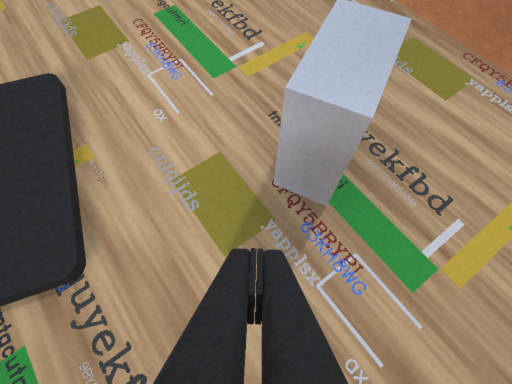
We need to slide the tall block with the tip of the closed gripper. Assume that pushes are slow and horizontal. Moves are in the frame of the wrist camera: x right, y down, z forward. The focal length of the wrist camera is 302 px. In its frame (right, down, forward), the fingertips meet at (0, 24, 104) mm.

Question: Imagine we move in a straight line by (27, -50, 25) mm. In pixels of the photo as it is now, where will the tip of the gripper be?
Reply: (320, 131)

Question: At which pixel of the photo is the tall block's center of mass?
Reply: (331, 114)

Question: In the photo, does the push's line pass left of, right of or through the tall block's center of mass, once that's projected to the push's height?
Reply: Through it

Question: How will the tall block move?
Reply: It slides along with almost no turn.
